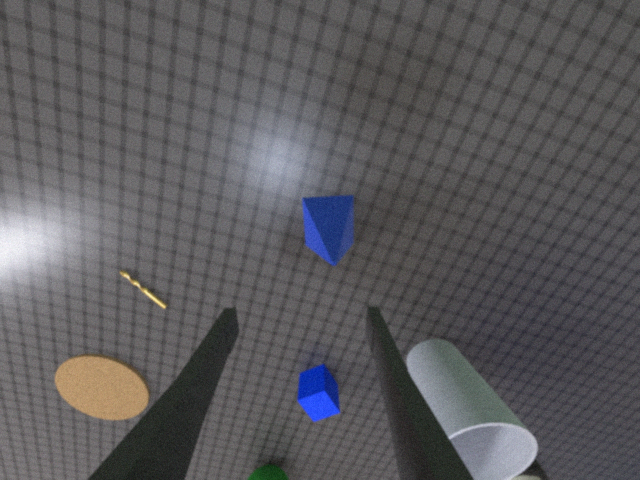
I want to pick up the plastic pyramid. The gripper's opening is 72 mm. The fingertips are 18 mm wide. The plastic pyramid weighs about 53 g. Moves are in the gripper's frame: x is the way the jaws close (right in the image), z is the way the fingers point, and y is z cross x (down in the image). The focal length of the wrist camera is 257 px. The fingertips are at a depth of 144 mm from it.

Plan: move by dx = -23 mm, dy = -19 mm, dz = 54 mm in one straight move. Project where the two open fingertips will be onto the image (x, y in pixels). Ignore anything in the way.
[224, 250] and [323, 249]

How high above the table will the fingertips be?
48 mm

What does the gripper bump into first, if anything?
The plastic pyramid

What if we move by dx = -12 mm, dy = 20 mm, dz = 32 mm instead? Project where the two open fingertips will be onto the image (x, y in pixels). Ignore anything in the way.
[236, 313] and [338, 312]

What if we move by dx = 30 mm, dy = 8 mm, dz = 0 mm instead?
[292, 330] and [417, 328]

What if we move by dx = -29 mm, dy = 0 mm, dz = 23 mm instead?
[202, 297] and [314, 295]

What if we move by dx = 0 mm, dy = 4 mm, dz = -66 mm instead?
[180, 461] and [400, 458]
